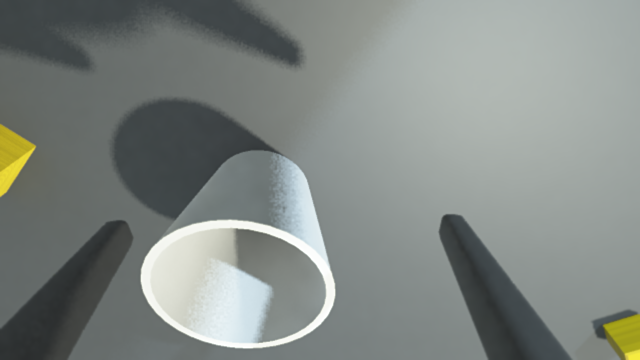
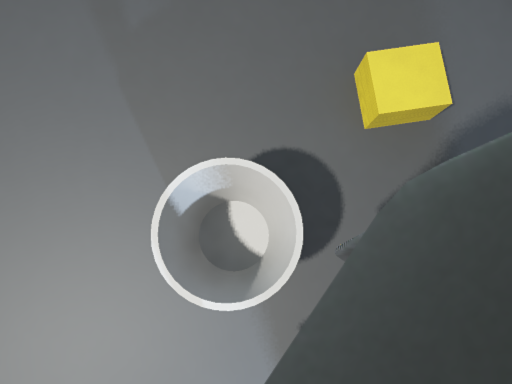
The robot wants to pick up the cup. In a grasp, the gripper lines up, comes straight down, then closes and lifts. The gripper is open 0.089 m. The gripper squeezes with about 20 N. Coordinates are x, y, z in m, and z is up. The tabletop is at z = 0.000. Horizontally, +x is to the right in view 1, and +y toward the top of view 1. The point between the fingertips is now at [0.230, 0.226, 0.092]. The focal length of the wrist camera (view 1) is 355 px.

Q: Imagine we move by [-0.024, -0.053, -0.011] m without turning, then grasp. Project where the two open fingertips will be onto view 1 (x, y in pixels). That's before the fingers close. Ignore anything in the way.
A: [120, 314] and [345, 310]

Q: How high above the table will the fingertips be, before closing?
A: 0.081 m

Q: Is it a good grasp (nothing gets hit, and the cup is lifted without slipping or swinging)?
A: No
